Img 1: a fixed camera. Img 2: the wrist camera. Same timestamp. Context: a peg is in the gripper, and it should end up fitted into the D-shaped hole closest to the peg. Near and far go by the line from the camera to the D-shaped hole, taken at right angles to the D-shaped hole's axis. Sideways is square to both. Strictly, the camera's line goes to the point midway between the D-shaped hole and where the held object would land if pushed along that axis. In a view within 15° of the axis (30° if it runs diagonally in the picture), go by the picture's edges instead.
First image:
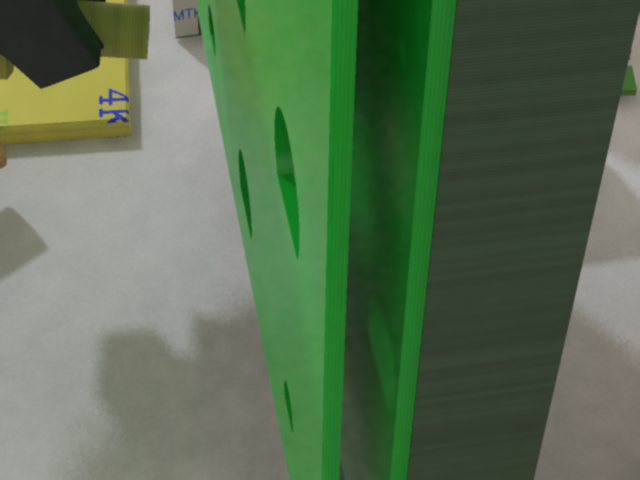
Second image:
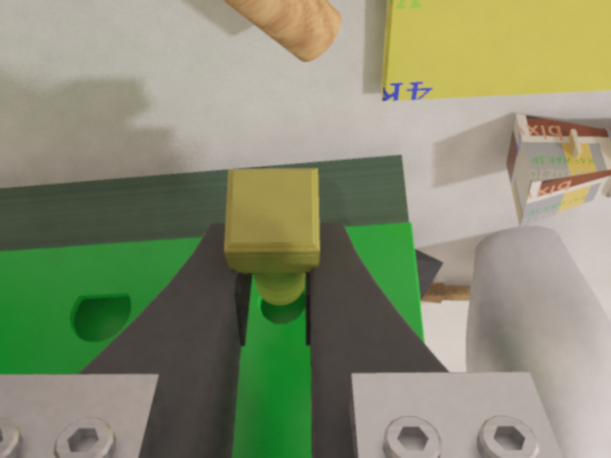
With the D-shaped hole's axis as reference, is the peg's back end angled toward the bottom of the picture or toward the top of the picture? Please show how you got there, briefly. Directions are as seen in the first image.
Leading end at (148, 33)
10 mm back along its center line: (89, 29)
If it were straight, that would be at (90, 38)
The difference has a component of 9.6 px toward the top of the picture
At about 5.95 px/mm, that's 9.6 / 5.95 = 1.6 mm
Its back end leans asin(1.6 / 10) = 9° that way, so its leading end points toward the bottom of the picture
Final answer: up
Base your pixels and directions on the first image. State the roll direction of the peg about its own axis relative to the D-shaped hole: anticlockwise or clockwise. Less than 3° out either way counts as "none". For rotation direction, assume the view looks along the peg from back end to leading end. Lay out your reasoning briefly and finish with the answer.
Across its leading end, its midline runs from (148, 50) to (149, 15)
Matched to the D-shaped hole, that would run from (148, 50) to (149, 15)
So it's rolled about 0°
Final answer: none
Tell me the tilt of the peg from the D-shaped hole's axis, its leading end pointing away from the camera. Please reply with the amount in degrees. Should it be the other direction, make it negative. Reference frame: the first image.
-3
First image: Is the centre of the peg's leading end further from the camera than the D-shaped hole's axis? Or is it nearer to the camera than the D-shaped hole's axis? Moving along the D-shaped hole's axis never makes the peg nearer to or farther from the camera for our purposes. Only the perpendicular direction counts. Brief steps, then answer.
The first image: leading end at (148, 33), D-shaped hole at (212, 33)
The second image: leading end at (280, 281), D-shaped hole at (282, 301)
Let g be the gap along the axis, d the offset away from the first image's camera, and s the offset downward in the first image
s ≈ -1.2 mm
In the first image it looks 10.8 mm out along the axis: 1.0 g + 0.07 d = 10.8
In the second image it looks 1.2 mm across the axis (right is positive): 0.97 d - 0.26 s = 1.2
Solving: g = 10.7 mm, d = 0.9 mm
Final answer: further
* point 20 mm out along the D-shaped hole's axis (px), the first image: (95, 45)
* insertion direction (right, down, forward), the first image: [0.98, -0.12, 0.13]
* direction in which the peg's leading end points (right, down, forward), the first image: [0.99, 0.05, 0.11]
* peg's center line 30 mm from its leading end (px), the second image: (273, 215)
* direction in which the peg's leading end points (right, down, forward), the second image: [0.00, 0.40, 0.92]
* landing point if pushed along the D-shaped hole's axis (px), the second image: (288, 302)
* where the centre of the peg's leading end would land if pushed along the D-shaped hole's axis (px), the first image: (210, 26)
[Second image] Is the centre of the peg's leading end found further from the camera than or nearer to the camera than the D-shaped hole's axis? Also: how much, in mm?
nearer, 0.9 mm
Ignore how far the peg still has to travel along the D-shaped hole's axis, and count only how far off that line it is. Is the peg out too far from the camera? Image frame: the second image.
No
